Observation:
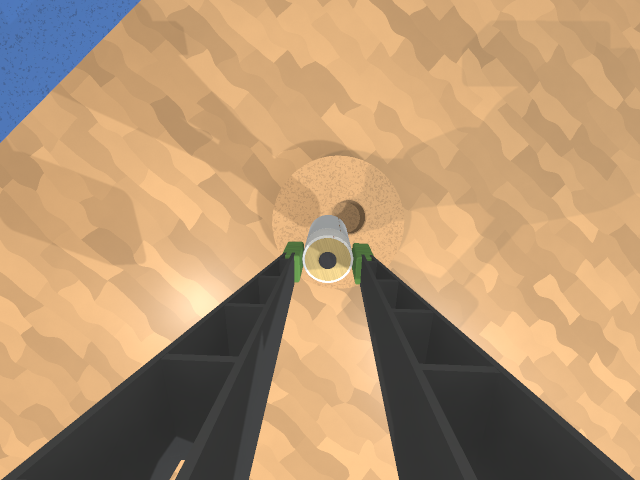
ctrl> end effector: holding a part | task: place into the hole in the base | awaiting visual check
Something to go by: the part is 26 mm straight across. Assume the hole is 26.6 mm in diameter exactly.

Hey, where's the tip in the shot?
(328, 233)
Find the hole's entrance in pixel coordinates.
(348, 216)
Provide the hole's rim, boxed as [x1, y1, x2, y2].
[332, 199, 365, 233]
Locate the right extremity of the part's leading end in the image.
(346, 233)
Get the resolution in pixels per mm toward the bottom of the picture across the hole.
1.3
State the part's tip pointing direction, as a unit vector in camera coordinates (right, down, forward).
[0.03, -0.30, 0.95]
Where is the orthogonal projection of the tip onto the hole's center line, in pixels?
(354, 215)
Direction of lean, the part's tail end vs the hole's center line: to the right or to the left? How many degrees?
5° left
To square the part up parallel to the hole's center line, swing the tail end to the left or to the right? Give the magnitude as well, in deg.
5° right
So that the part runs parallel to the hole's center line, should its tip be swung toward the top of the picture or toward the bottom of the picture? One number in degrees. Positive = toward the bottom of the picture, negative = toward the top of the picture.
14
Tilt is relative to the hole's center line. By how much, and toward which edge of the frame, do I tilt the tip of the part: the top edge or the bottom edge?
14° toward the bottom edge
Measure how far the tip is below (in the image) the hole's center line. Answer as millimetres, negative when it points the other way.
12
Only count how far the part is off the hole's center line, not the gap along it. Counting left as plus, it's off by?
19 mm
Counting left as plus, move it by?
-19 mm
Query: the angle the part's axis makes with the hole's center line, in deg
15
